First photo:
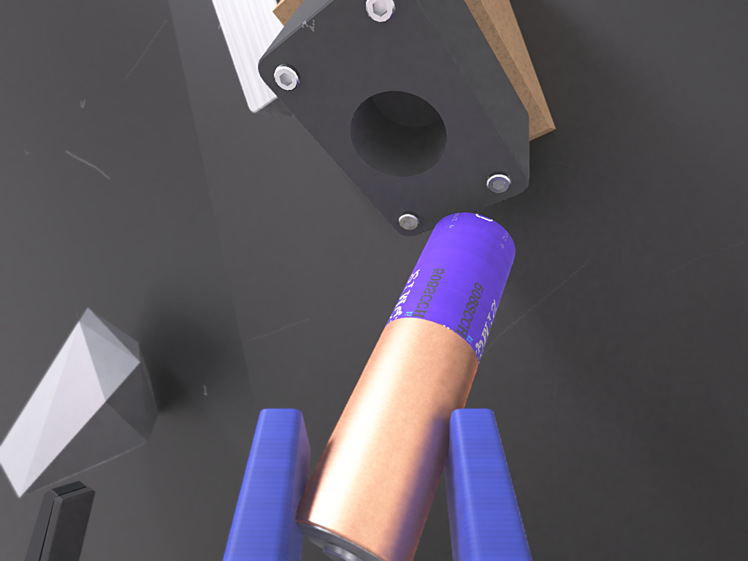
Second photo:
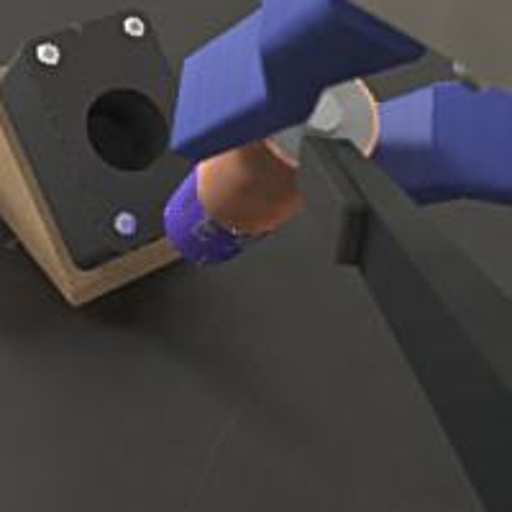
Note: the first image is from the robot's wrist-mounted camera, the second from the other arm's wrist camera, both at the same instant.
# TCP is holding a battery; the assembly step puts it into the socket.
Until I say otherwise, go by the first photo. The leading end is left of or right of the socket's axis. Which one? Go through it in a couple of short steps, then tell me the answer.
Leading end at [473, 244], socket at [397, 136]
Gap along the axis ≈ 8.5 mm
Pushed straight in, it lands at [475, 218]
Its miss has a component of 91.5 px right
Scale that way ≈ 4.64 px/mm
Offset = 91.5 / 4.64 = 19.7 mm
Answer: Right

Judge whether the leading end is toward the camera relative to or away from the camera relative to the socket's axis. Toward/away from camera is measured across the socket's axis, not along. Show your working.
The first photo: leading end at [473, 244], socket at [397, 136]
The second photo: leading end at [206, 223], socket at [127, 129]
Let g be the gap along the axis, d the offset away from the first photo's camera, and s the offset to the right in the first photo
s ≈ 19.7 mm
In the first photo it looks 16.8 mm out along the axis: 0.57 g + 0.81 d - 0.14 s = 16.8
In the second photo it looks -0.4 mm out along the axis: 0.47 g - 0.75 d + 0.46 s = -0.4
Solving: g = 8.7 mm, d = 18.0 mm
Answer: Away

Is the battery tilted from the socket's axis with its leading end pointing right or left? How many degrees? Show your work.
Leading end at [473, 244]
50 mm back along its center line: [385, 455]
If it were straight, that would be at [449, 472]
The difference has a component of 65.4 px left
At about 6.44 px/mm, that's 65.4 / 6.44 = 10.2 mm
Its tail end leans asin(10.2 / 50) = 12° that way, so its leading end points right
Answer: Right, 12°

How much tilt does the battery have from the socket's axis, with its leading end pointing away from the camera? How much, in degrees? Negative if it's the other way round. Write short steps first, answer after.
If it were straight, the battery would be seen about 45° from end-on
It's seen about 46° from end-on
Its tail end leans 46 - 45 = 1° away from the camera, so its leading end points toward the camera
Answer: -1

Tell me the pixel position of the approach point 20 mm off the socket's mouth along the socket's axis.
[378, 200]

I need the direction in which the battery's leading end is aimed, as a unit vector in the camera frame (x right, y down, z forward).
[0.39, -0.72, 0.58]

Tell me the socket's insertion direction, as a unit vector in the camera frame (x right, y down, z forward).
[0.20, -0.75, 0.63]

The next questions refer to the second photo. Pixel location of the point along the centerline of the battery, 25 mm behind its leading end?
[239, 191]

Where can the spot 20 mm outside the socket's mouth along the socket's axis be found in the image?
[162, 98]

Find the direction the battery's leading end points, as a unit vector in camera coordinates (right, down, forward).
[-0.13, 0.34, 0.93]

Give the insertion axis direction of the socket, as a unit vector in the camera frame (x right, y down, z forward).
[-0.33, 0.31, 0.89]

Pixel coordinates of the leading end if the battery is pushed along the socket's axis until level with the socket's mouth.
[189, 231]
